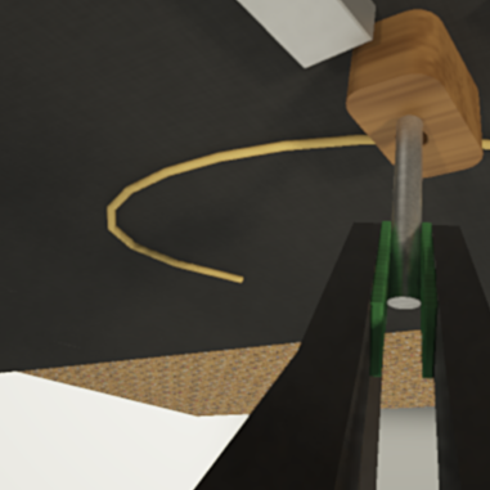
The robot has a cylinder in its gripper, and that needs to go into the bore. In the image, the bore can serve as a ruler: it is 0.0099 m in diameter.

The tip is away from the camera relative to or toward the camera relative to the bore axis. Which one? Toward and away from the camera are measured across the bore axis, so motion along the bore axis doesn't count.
Toward

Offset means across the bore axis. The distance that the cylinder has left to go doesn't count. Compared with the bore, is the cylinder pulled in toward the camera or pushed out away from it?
Pulled in
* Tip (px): x=409, y=123
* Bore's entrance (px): x=411, y=139
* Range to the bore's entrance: 16.1 cm
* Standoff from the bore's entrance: 2.6 mm
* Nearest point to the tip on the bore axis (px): x=411, y=146
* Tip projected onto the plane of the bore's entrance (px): x=409, y=116
